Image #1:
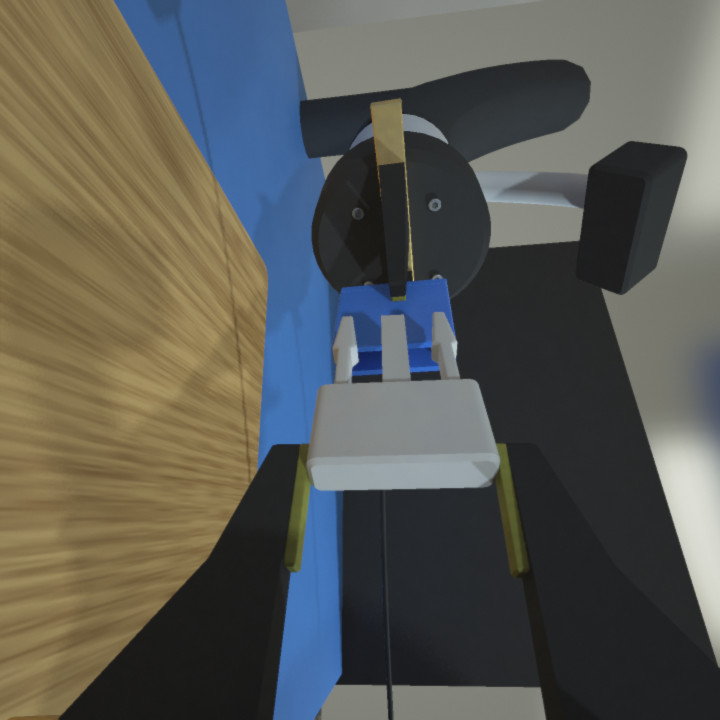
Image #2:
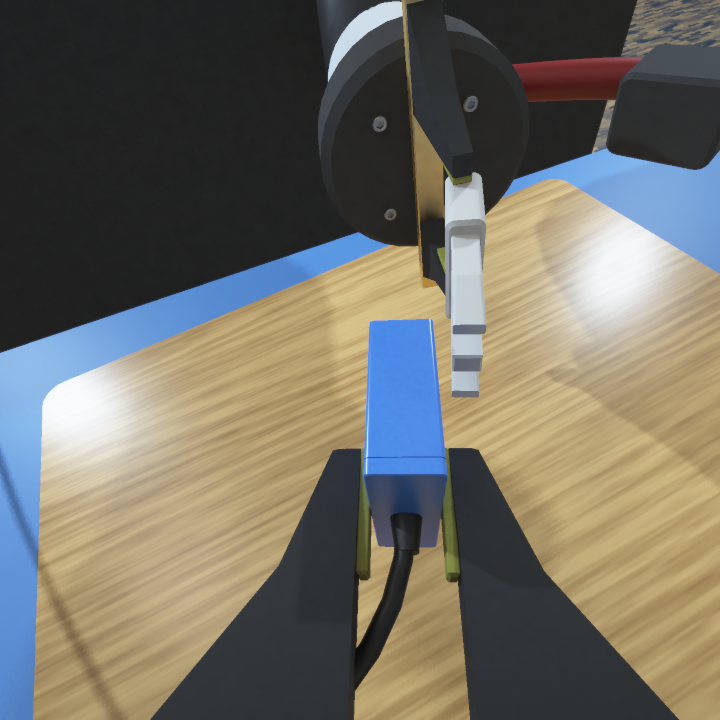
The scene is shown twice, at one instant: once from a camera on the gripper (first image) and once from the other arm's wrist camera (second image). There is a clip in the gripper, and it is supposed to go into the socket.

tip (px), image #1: [392, 324]
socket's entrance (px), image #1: [393, 359]
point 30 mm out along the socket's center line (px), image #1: [393, 440]
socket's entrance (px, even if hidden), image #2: [402, 375]
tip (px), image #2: [467, 365]
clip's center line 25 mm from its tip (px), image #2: [464, 288]
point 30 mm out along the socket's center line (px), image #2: [400, 288]
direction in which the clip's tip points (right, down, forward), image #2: [-0.12, 0.80, -0.58]
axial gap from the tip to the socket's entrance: 2 mm
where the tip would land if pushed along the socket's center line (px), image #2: [467, 370]
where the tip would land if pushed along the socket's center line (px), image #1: [392, 320]
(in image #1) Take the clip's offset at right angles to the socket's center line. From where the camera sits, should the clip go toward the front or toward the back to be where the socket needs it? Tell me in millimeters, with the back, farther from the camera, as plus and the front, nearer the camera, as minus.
+15 mm
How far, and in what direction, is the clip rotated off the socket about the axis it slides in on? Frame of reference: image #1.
4.0 degrees clockwise
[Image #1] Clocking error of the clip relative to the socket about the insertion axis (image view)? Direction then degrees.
CW 4.0 deg
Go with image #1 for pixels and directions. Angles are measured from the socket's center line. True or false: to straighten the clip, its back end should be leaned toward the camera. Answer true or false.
false
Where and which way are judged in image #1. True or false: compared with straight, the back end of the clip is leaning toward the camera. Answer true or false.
true
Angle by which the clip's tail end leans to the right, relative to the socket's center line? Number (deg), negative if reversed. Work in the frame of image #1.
+2.3
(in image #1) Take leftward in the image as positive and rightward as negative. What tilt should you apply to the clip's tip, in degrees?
-2.3°
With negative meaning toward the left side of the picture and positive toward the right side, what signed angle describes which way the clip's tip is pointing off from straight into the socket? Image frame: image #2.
-4.8°
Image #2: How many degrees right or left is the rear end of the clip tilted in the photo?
4.8° right.
